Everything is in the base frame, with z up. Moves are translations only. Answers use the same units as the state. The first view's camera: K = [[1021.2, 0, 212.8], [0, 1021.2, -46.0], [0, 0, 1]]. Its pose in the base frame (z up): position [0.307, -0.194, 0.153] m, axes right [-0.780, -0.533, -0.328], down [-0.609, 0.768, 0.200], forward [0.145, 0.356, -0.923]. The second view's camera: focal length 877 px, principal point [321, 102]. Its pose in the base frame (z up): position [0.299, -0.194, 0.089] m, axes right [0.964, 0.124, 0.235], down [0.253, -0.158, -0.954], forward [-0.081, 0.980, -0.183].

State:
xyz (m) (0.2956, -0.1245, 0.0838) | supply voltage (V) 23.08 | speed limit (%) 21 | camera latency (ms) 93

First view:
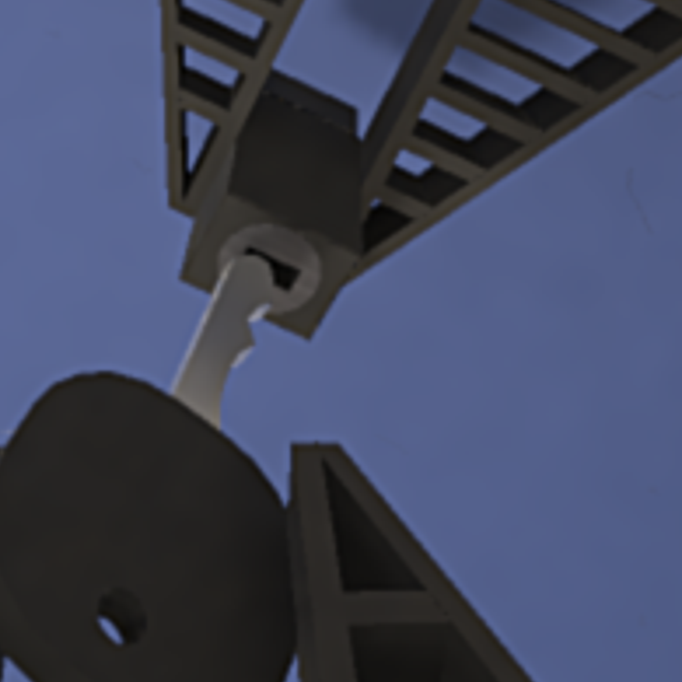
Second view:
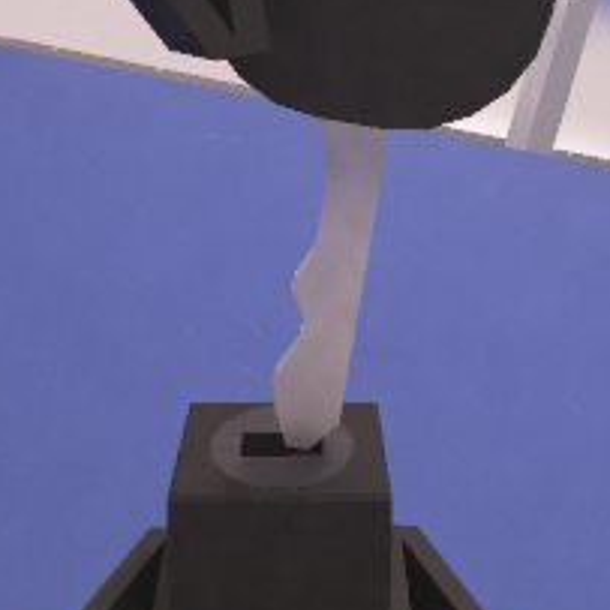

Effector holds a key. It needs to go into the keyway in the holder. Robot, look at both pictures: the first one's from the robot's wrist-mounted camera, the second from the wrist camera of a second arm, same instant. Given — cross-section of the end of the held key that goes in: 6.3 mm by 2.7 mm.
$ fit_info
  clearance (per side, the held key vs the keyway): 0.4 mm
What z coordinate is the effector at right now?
0.0838
